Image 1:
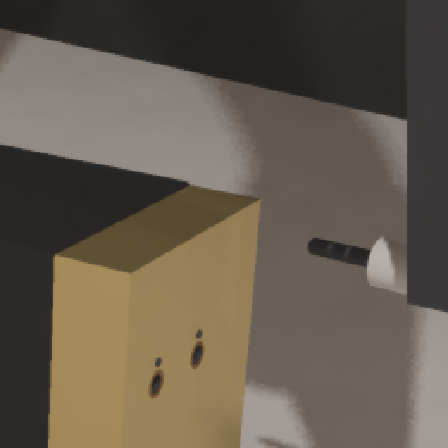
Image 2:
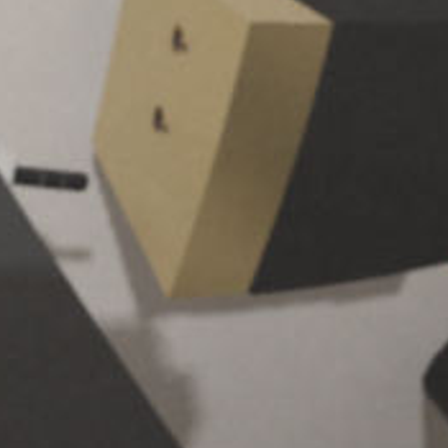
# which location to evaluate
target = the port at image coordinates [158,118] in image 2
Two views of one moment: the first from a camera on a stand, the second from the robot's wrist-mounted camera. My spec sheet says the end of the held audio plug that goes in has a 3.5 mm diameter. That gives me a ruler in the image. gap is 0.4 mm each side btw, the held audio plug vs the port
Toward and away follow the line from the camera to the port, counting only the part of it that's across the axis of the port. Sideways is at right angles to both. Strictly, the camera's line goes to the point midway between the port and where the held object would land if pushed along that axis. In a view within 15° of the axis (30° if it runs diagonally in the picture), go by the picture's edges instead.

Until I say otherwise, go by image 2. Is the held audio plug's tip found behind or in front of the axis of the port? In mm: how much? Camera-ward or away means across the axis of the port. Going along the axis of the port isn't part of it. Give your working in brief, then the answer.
Image 2: tip at [86, 182], port at [158, 118]
Image 1: tip at [310, 245], port at [197, 354]
Let g be the gap along the axis, d the offset away from image 2's camera, and s the offset downward in image 2
s ≈ 12.6 mm
In image 2 it looks 11.0 mm out along the axis: 0.93 g + 0.37 d - 0.02 s = 11.0
In image 1 it looks -26.9 mm across the axis (down is positive): 0.59 d - 0.81 s = -26.9
Solving: g = 23.4 mm, d = -28.3 mm
Final answer: 28.3 mm in front
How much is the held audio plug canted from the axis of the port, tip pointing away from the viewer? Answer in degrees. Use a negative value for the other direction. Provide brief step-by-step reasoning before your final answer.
If it were straight, the held audio plug would be seen about 73° from end-on
It's seen about 70° from end-on
Its tail end leans 73 - 70 = 3° toward the viewer, so its tip points away from the viewer
Final answer: 3
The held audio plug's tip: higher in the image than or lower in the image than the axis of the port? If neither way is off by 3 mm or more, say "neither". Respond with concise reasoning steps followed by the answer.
Tip at [86, 182], port at [158, 118]
Gap along the axis ≈ 23.4 mm
Pushed straight in, it lands at [213, 182]
Its miss has a component of 63.5 px toward the bottom of the picture
Scale that way ≈ 5.06 px/mm
Offset = 63.5 / 5.06 = 12.5 mm
Final answer: Lower
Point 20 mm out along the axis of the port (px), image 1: [284, 379]
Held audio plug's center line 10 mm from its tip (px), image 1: [358, 256]
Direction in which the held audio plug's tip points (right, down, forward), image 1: [-0.74, -0.21, 0.64]
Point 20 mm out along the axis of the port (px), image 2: [67, 115]
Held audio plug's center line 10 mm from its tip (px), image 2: [29, 176]
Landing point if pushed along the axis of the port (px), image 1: [202, 222]
